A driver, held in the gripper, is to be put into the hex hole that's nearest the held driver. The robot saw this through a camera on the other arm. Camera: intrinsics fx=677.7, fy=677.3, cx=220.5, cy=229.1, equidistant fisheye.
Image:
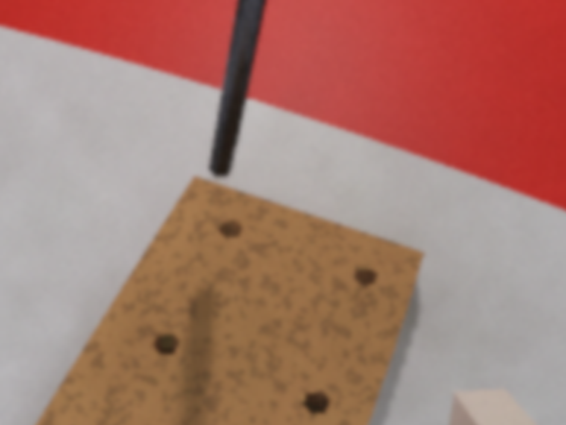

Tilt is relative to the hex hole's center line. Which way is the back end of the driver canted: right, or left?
It's canted right.

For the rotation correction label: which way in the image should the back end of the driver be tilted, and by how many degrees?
Left, 7.1°

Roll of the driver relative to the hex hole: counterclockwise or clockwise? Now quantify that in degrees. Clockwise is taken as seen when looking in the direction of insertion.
Can't tell exactly from this view: somewhere between 31.0° clockwise and 9.0° counterclockwise. I'd look again from closer, or from another side.

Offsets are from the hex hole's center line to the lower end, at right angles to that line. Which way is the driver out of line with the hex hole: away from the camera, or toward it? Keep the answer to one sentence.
It is out of line away from the camera.

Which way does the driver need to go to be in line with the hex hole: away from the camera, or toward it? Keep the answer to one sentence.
It needs to go toward the camera.
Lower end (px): (220, 170)
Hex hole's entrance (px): (230, 229)
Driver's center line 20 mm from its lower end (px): (231, 111)
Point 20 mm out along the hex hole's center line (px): (232, 177)
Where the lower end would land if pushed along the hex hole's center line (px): (219, 218)
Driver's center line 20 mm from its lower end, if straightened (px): (220, 110)
